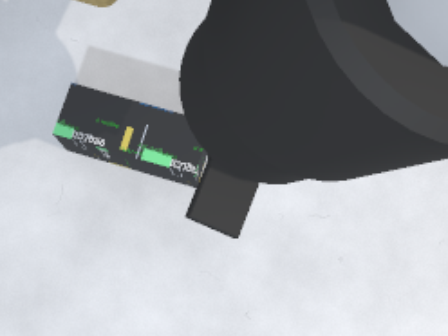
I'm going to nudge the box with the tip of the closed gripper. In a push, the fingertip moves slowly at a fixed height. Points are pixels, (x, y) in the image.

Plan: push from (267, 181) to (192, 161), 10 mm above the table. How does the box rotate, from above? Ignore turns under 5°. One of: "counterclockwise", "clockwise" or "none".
none
